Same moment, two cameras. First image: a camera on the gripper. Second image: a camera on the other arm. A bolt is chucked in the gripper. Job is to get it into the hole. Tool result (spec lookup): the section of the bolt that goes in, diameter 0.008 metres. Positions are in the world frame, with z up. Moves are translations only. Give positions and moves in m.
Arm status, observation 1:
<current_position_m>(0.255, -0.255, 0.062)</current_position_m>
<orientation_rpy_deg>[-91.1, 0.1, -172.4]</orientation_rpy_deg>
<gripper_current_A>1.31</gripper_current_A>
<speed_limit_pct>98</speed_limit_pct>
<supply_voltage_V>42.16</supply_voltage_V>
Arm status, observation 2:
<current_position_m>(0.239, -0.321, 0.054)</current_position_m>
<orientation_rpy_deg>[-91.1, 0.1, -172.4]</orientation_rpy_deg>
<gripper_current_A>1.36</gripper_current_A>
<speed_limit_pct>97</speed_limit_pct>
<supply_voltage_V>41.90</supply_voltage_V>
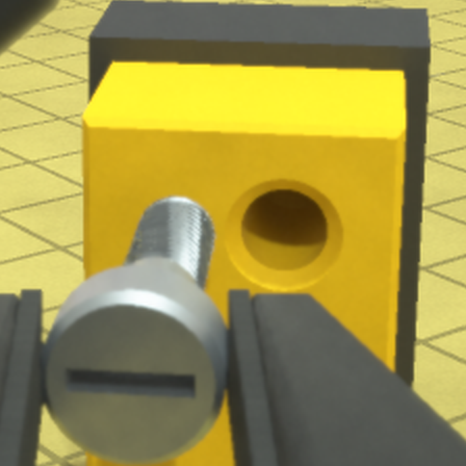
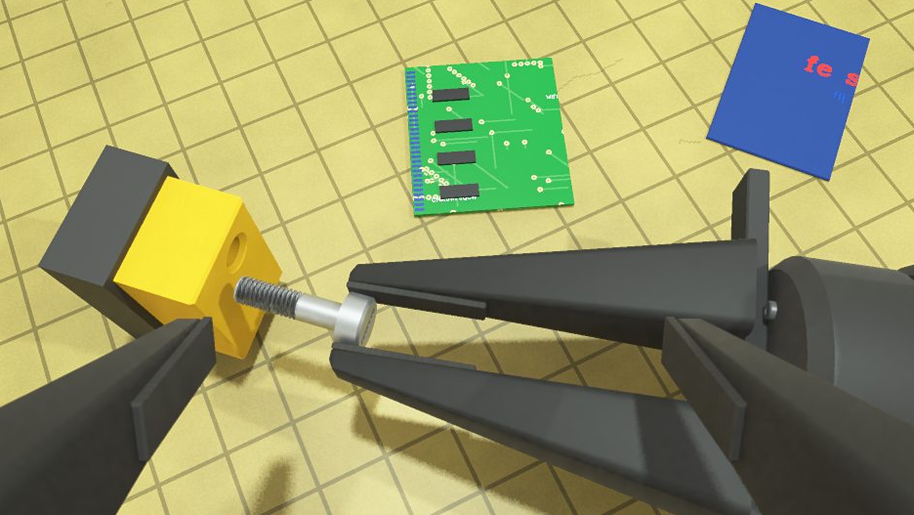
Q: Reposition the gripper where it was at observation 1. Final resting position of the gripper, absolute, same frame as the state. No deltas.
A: (0.255, -0.255, 0.062)

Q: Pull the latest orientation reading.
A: [-91.1, 0.1, -172.4]
